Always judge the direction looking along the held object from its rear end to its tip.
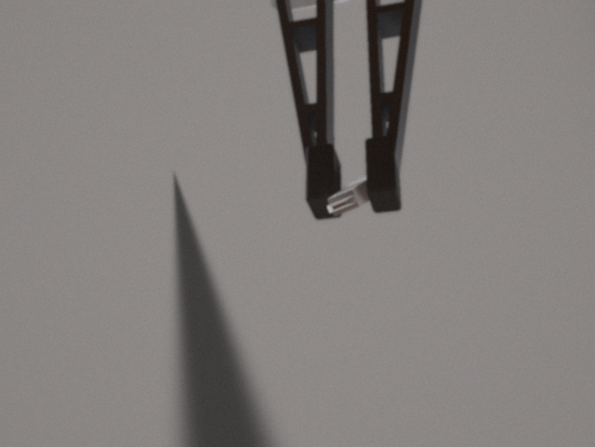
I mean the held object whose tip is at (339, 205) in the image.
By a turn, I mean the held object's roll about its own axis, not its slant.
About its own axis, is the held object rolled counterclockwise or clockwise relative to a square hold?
Clockwise
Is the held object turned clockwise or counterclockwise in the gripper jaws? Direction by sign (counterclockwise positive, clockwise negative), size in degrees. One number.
-16
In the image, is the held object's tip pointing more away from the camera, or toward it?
Toward
